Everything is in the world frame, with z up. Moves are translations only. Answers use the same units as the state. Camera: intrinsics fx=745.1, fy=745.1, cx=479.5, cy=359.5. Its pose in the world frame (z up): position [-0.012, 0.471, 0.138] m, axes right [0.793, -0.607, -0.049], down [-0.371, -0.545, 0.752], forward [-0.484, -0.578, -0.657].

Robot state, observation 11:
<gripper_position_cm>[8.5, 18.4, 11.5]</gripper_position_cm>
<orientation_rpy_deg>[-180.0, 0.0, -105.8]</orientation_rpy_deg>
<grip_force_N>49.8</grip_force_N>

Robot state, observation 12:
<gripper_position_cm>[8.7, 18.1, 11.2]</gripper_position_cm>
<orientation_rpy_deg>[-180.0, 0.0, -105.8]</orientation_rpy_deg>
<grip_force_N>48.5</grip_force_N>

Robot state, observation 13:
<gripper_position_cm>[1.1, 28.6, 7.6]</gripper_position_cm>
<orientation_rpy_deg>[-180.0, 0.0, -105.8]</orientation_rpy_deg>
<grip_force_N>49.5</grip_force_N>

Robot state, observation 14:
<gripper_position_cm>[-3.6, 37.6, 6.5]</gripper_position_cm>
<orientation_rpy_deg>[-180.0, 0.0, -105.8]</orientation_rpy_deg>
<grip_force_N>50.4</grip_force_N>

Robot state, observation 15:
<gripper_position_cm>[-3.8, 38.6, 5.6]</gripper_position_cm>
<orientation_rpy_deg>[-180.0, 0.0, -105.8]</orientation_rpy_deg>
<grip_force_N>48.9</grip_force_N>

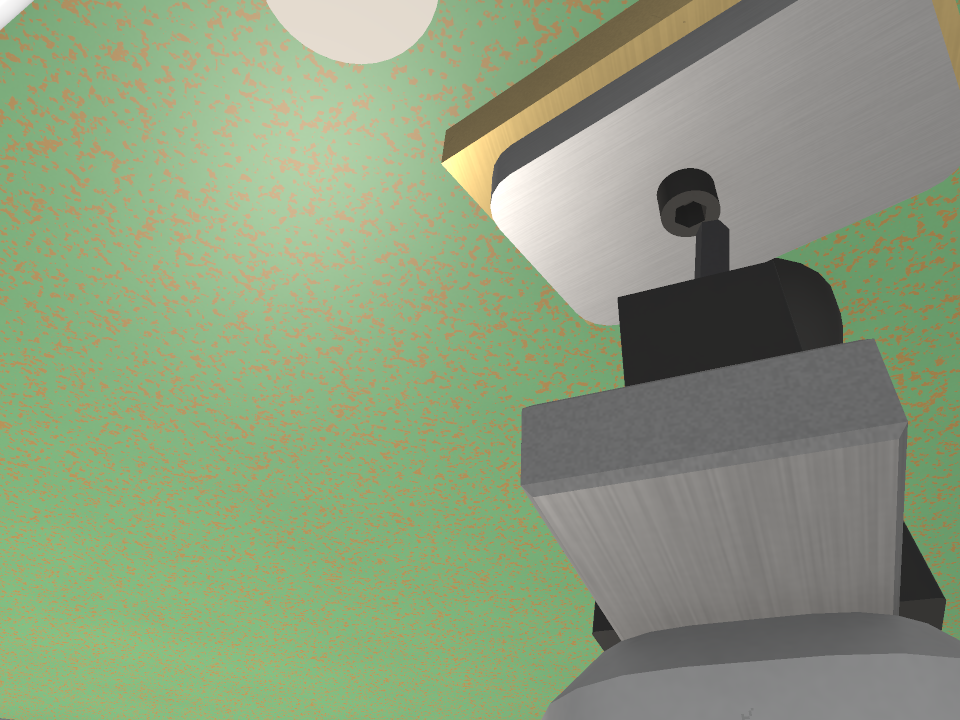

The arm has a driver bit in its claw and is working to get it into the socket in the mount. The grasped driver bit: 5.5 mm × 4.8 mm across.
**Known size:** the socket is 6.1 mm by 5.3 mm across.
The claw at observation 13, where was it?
[1.1, 28.6, 7.6]

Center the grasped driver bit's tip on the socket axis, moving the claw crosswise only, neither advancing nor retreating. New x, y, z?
[-4.1, 38.6, 5.6]

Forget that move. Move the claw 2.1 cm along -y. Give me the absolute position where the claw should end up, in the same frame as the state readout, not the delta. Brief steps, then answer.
Now at [-3.8, 38.6, 5.6]
Move by [0.0, -2.1, 0.0]
x: -3.8 + 0.0 = -3.8
y: 38.6 - 2.1 = 36.5
z: 5.6 + 0.0 = 5.6
So: [-3.8, 36.5, 5.6]
